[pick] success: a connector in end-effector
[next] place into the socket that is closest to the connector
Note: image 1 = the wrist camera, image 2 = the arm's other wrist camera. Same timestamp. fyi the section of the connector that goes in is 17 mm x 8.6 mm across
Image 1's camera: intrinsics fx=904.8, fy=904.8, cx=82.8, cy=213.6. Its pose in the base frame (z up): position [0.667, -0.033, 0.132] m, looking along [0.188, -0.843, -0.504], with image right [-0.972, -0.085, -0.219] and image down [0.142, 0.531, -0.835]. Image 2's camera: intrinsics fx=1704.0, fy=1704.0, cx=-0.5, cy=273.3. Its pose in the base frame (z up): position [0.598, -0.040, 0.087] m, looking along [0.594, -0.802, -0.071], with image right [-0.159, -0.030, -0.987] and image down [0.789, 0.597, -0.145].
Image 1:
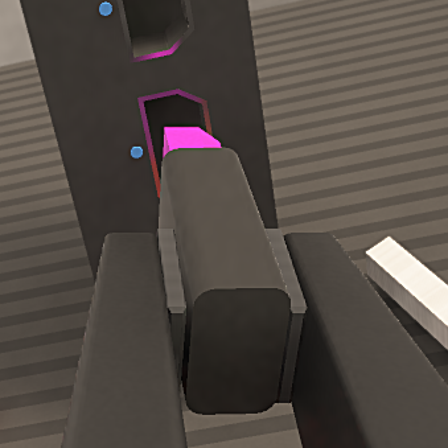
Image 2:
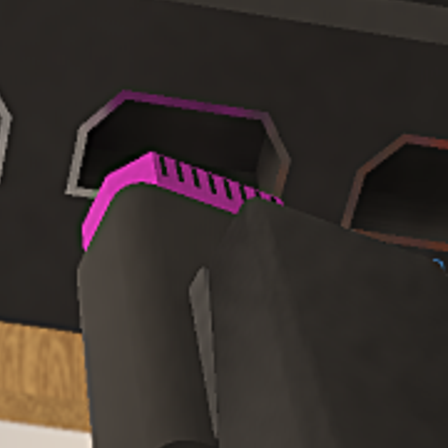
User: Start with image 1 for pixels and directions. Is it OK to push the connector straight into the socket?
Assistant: No. Turn the connector 12.7° anticlockwise, as seen from its tail end. Then guide it straight in.
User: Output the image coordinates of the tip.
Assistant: (188, 175)
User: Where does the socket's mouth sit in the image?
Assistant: (180, 142)
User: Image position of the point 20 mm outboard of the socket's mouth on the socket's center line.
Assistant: (196, 201)
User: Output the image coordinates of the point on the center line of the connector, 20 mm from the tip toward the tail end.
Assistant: (207, 245)
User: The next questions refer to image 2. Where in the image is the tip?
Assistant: (194, 216)
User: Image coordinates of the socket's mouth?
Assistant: (182, 156)
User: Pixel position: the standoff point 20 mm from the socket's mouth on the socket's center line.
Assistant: (202, 267)
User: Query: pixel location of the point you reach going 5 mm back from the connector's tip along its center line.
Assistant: (200, 245)
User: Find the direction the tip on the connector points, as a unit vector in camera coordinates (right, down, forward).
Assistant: [-0.01, -0.51, 0.86]
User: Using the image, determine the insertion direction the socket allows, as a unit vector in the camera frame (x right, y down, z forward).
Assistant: [0.01, -0.50, 0.86]
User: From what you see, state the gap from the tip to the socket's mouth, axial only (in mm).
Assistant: 11.5
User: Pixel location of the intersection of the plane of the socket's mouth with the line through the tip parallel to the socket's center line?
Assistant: (183, 156)
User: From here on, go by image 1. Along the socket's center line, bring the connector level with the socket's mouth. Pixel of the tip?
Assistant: (180, 142)
